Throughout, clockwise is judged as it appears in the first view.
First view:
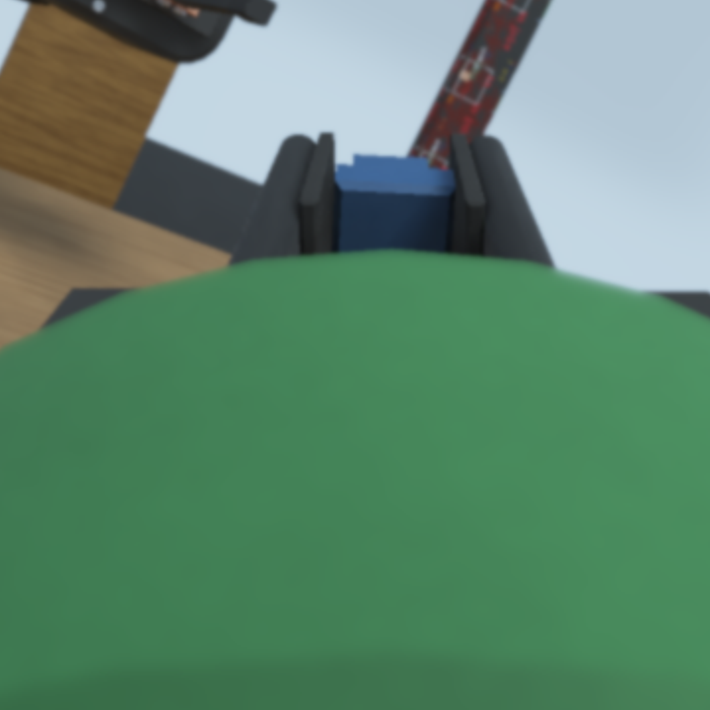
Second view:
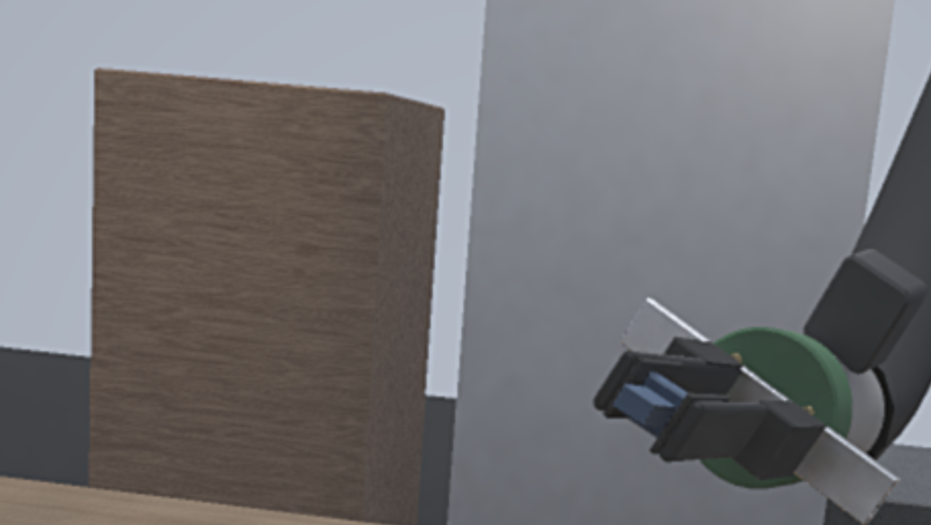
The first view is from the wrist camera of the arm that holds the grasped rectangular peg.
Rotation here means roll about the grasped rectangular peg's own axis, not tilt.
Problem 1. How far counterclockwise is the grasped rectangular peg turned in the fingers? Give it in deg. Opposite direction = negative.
-3
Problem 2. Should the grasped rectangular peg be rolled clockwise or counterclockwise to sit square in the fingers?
Counterclockwise
